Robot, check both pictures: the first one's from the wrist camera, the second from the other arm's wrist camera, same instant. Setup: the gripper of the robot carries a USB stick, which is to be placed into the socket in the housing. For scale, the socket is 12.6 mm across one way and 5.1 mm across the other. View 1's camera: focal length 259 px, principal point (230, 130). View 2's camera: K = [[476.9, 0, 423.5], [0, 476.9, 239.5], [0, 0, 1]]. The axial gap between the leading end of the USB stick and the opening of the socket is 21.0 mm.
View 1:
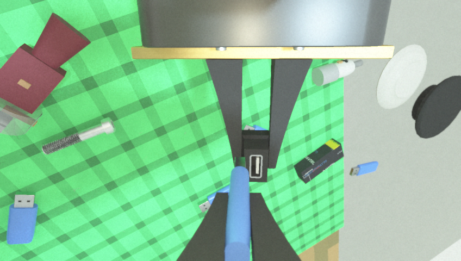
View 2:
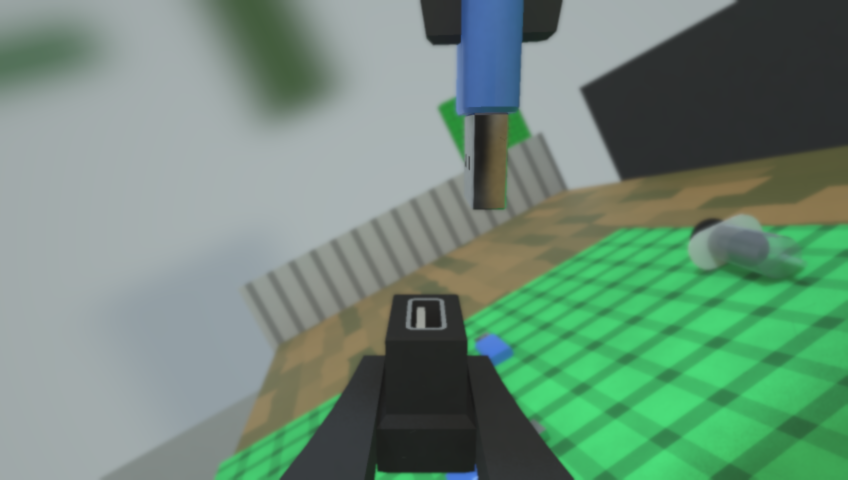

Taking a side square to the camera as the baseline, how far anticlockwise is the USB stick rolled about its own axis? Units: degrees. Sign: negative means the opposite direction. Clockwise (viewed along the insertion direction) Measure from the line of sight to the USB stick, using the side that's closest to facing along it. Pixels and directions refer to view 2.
7.1

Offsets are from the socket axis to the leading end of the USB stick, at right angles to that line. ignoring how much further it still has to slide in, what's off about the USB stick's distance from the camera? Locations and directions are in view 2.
it's too close

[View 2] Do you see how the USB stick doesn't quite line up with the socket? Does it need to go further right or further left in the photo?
It needs to go further left.

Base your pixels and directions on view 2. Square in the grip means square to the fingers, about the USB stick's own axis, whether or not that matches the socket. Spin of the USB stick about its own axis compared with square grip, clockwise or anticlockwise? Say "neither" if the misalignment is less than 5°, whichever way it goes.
neither
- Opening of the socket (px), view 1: (255, 166)
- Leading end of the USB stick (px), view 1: (240, 168)
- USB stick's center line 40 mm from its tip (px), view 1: (238, 240)
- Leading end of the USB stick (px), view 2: (483, 202)
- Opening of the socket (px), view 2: (426, 313)
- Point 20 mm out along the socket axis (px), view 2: (426, 198)
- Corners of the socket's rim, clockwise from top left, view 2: (412, 300), (439, 300), (442, 328), (410, 328)
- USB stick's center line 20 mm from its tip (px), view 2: (486, 50)
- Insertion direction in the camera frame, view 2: [0.00, 0.97, 0.23]
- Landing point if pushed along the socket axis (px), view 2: (479, 342)
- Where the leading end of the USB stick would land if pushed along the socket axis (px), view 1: (241, 147)
